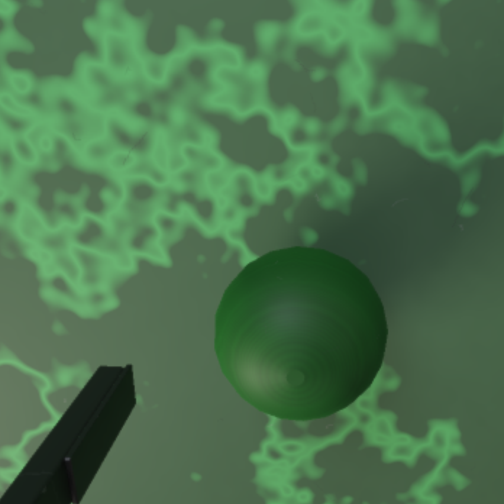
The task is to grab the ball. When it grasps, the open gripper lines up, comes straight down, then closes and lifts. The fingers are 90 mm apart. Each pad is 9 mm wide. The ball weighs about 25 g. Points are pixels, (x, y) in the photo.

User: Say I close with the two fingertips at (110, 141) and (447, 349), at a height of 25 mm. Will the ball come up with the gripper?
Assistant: No.
